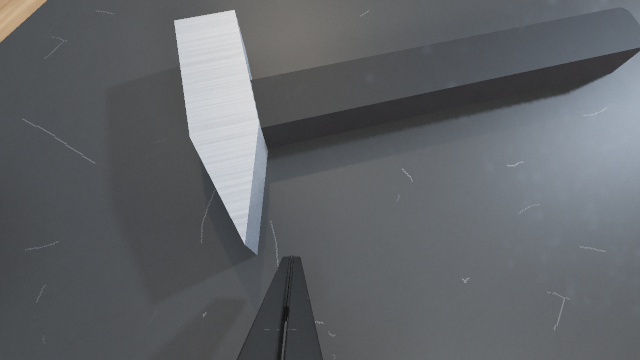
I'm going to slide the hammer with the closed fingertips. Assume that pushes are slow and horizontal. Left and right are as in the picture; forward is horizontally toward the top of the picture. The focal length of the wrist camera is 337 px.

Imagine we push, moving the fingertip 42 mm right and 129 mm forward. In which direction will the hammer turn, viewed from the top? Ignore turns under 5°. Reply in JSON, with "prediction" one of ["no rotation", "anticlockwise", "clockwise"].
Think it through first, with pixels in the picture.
The push goes from (292, 262) to (372, 28).
In the picture, it goes mostly up.
The center of mass is at (251, 107). Projected to the push's height, it's at (250, 102).
The push's line passes right of the center of mass.
Pushing up, right of the center of mass, turns it counterclockwise.
Answer: {"prediction": "anticlockwise"}

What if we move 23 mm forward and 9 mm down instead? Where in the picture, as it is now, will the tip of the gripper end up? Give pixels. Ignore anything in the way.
(294, 215)
